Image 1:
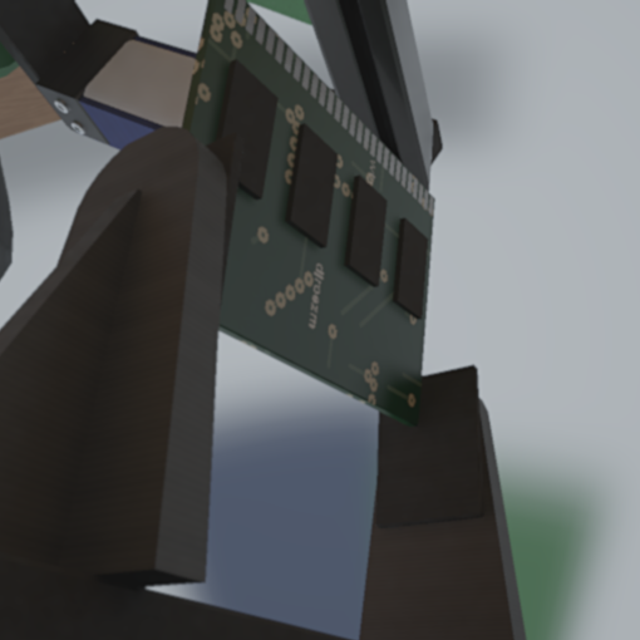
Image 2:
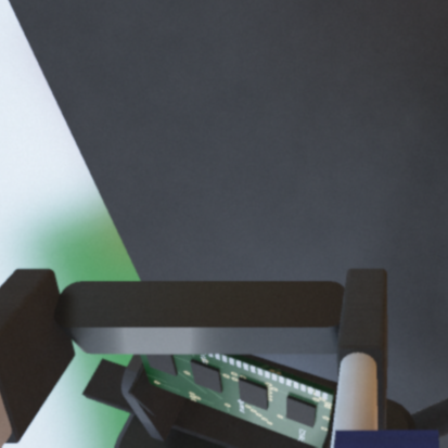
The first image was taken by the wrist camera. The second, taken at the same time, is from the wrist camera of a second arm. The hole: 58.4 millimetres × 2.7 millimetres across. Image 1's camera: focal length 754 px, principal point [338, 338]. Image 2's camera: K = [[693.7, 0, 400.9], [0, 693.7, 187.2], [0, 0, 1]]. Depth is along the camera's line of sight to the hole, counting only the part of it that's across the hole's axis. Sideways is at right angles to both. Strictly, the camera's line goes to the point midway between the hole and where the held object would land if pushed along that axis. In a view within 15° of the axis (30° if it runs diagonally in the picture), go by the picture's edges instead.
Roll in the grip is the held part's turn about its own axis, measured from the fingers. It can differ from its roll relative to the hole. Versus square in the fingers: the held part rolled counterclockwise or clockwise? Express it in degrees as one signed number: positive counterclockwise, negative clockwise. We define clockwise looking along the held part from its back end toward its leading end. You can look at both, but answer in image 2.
0
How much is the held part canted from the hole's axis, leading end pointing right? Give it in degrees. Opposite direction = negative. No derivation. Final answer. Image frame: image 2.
+8
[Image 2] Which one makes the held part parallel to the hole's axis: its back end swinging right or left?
right
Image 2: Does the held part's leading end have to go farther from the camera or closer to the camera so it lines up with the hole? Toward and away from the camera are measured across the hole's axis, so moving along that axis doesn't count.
farther
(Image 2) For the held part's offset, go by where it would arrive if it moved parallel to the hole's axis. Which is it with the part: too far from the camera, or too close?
Too close to the camera, 2.9 mm.
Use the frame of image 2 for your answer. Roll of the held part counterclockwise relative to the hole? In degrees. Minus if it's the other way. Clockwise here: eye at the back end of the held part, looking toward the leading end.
+18
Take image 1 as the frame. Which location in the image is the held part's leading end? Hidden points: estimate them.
[344, 108]
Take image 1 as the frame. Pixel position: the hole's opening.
[367, 71]
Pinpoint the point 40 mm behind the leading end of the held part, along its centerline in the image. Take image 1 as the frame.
[313, 361]
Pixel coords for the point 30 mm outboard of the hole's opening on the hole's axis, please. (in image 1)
[350, 227]
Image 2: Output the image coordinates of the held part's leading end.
[230, 354]
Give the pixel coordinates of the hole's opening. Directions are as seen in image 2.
[218, 330]
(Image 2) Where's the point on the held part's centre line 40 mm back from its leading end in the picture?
[237, 411]
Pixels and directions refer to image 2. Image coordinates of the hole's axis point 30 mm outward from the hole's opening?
[240, 375]
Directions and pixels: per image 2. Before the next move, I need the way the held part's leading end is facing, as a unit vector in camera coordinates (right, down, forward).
[0.14, -0.62, -0.77]
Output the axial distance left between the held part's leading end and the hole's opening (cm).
0.91 cm
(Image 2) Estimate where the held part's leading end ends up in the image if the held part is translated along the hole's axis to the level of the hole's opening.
[222, 339]
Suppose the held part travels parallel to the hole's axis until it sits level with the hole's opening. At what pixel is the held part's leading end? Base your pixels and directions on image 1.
[350, 65]
